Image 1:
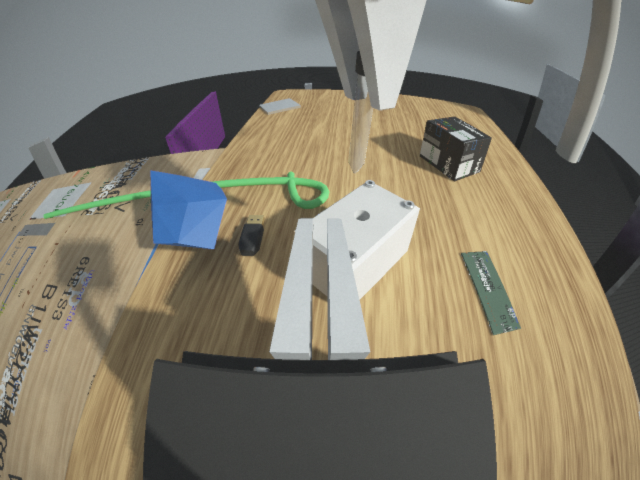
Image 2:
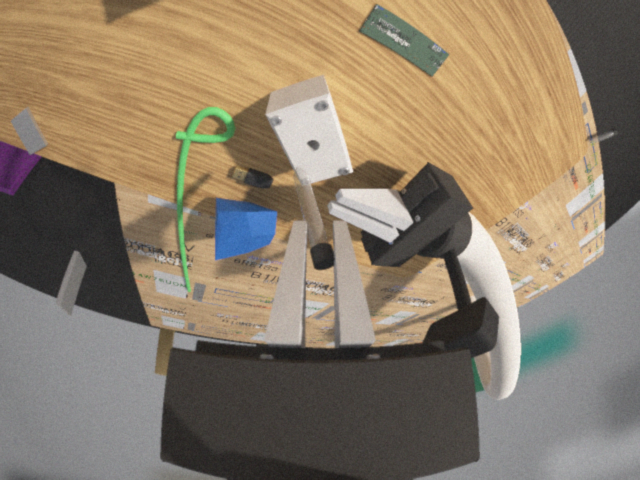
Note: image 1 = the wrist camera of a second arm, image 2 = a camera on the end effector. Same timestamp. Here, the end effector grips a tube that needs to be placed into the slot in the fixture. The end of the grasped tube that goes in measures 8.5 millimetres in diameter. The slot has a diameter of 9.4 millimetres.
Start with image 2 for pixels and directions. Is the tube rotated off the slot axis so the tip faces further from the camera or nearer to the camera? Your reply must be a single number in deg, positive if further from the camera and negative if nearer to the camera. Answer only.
-3
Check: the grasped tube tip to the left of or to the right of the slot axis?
left
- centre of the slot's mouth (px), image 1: [361, 215]
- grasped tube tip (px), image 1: [354, 172]
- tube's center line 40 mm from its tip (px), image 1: [363, 107]
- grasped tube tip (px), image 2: [298, 167]
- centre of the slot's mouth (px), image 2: [312, 145]
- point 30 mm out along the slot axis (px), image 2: [315, 173]
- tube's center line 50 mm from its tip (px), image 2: [317, 235]
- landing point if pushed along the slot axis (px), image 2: [297, 146]
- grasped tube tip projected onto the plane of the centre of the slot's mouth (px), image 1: [352, 205]
